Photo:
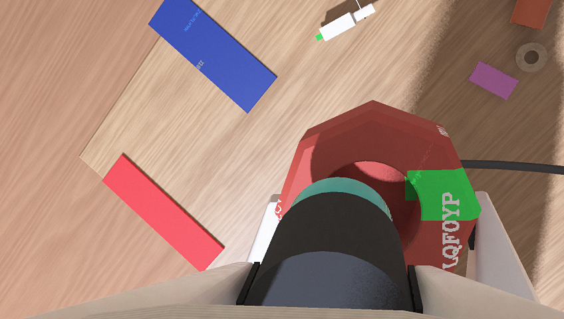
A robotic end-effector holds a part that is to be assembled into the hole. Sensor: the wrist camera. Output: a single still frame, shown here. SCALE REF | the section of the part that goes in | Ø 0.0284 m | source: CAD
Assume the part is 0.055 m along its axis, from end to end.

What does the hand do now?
Move the part 0.71 cm right and 0.12 cm closer to the camera. Then guide it straight in.
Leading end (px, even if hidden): [339, 226]
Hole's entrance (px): [367, 213]
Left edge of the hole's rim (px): [314, 205]
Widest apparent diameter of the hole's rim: 107 px
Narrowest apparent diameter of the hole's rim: 100 px
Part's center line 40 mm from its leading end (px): [331, 294]
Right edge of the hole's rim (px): [420, 220]
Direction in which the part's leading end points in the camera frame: [0.14, -0.22, 0.97]
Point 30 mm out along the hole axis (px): [364, 253]
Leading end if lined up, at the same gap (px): [366, 226]
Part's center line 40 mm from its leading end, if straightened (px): [325, 294]
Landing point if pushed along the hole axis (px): [341, 213]
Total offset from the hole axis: 0.72 cm
